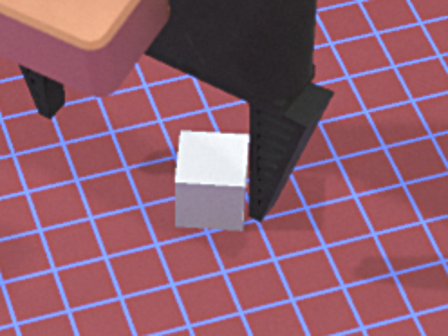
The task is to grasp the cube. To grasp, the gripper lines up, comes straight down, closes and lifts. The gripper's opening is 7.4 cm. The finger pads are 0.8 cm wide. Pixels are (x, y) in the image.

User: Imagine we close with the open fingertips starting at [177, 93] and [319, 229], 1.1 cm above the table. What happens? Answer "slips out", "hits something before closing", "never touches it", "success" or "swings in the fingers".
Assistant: slips out
